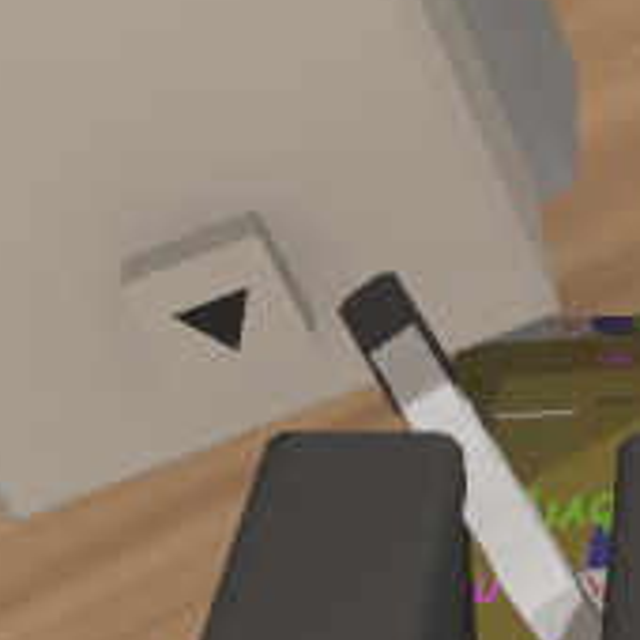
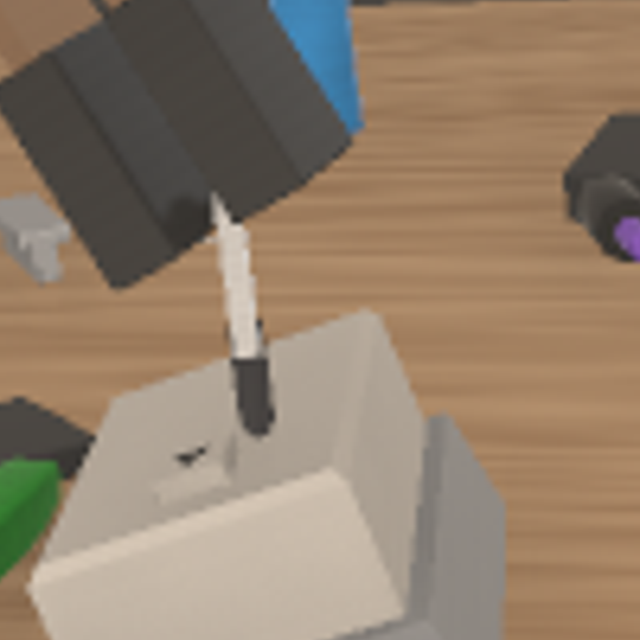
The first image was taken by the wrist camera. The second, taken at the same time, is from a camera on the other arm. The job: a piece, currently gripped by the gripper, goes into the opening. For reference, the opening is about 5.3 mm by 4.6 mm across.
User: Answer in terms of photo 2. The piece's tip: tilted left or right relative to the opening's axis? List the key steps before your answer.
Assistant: Tip at [259, 435]
20 mm back along its center line: [237, 276]
If it were straight, that would be at [194, 287]
The difference has a component of 43.7 px right
At about 8.41 px/mm, that's 43.7 / 8.41 = 5.2 mm
Its rear end leans asin(5.2 / 20) = 15° that way, so its tip points left
Answer: Left
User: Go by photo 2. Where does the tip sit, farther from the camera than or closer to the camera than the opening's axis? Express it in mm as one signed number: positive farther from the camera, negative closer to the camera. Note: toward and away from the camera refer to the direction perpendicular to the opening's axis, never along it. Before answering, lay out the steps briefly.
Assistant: Photo 2: tip at [259, 435], opening at [190, 456]
Photo 1: tip at [368, 292], opening at [219, 318]
Let g be the gap along the axis, d the offset away from photo 2's camera, and s the offset to the right in photo 2
s ≈ 8.6 mm
In photo 2 it looks -1.0 mm out along the axis: 0.95 g + 0.31 d = -1.0
In photo 1 it looks -1.3 mm out along the axis: 0.61 g - 0.61 d - 0.51 s = -1.3
Solving: g = 0.5 mm, d = -4.6 mm
Answer: -4.6
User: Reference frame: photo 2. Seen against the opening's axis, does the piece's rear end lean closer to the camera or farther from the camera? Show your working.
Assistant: If it were straight, the piece would be seen about 72° from end-on
It's seen about 70° from end-on
Its rear end leans 72 - 70 = 2° closer to the camera, so its tip points farther from the camera
Answer: Closer
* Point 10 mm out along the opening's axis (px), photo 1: [217, 420]
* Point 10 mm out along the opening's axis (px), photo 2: [158, 384]
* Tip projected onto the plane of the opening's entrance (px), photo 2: [260, 438]
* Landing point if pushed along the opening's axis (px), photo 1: [368, 288]
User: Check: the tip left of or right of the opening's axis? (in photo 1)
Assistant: Right
